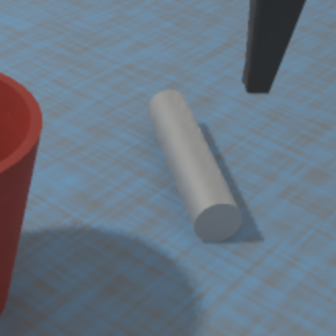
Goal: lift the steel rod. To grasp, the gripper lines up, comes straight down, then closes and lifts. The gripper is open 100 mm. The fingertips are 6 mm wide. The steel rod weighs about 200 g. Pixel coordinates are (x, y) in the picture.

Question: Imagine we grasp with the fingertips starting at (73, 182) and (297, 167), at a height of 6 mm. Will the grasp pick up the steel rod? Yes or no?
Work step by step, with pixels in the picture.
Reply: Way in: clear.
The fingers overlap it by 13 mm from their tips.
Width at the pads: 18 mm
Once gripped, the pads press on it head-on.
Weight: about 200 g
Center of mass: (189, 159), 7 mm horizontally from the middle of where it's gripped
The pads can hold that.
Answer: Yes
